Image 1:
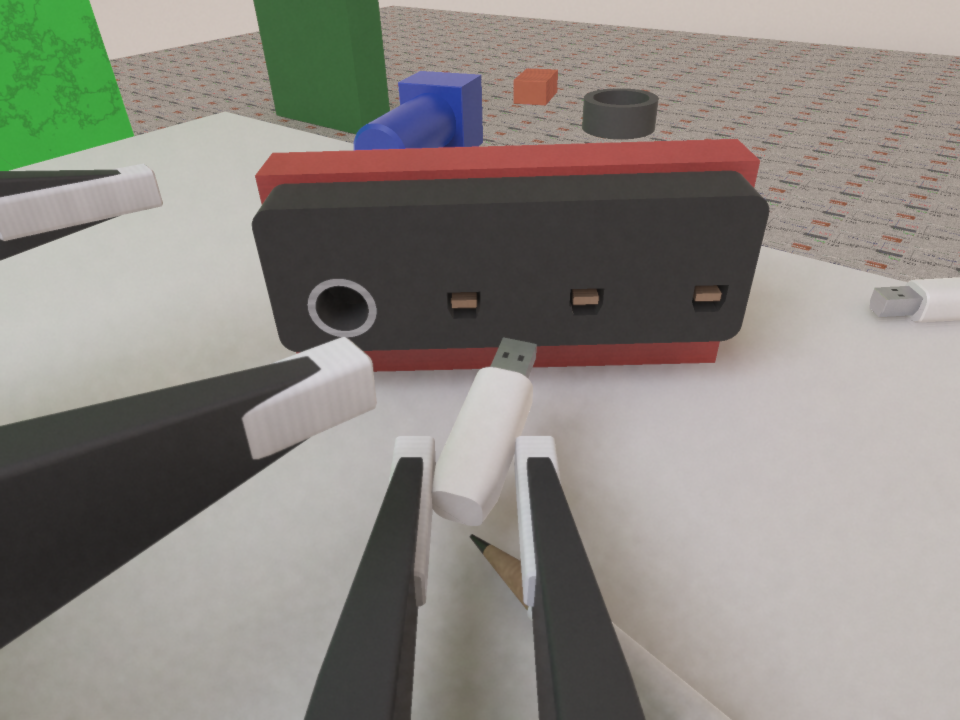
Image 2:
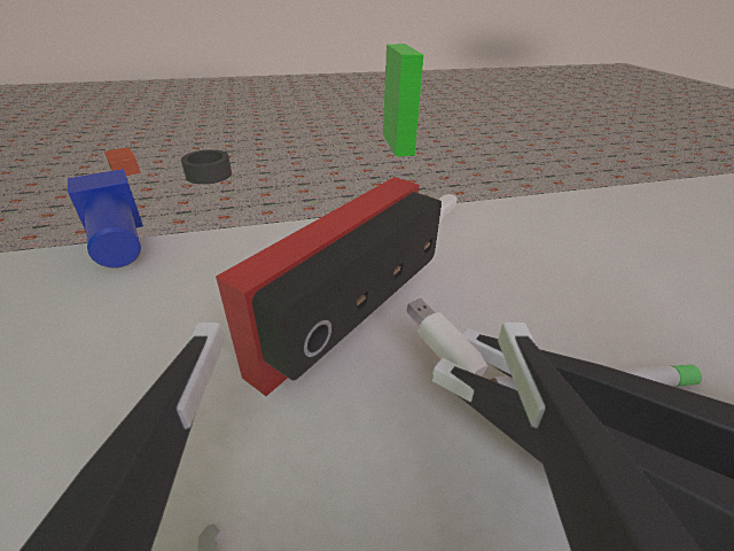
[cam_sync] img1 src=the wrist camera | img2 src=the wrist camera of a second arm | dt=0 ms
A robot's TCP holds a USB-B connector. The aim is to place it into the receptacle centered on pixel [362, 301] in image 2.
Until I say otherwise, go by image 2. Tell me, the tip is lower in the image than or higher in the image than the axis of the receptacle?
Higher
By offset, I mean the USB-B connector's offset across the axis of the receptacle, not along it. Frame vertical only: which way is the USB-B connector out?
Toward the top
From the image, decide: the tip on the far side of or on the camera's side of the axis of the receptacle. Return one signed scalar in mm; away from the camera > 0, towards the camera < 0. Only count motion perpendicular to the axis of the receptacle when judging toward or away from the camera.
9.7
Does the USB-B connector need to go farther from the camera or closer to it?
Closer to the camera, by 9.7 mm.
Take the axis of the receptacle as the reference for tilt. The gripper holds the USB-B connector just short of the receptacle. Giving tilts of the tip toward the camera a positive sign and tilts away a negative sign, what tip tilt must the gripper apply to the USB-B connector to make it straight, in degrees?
+7°
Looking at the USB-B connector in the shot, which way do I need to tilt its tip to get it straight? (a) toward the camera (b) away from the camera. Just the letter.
a
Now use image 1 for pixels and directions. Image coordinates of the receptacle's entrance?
(464, 305)
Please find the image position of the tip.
(519, 351)
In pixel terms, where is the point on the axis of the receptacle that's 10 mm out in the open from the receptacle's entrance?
(463, 326)
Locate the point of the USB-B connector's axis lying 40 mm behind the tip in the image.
(464, 489)
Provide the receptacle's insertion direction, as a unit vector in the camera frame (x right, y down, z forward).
[-0.01, -0.58, 0.81]
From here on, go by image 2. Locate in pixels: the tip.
(412, 305)
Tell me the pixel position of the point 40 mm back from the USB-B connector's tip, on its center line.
(470, 366)
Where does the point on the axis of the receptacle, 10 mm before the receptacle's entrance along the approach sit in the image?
(379, 310)
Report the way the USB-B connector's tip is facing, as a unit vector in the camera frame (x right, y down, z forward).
[-0.55, -0.62, 0.56]
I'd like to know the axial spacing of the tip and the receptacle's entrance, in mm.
20.6 mm
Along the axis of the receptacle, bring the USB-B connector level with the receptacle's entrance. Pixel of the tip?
(378, 289)
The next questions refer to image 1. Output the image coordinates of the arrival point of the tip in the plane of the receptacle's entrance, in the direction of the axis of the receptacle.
(515, 305)
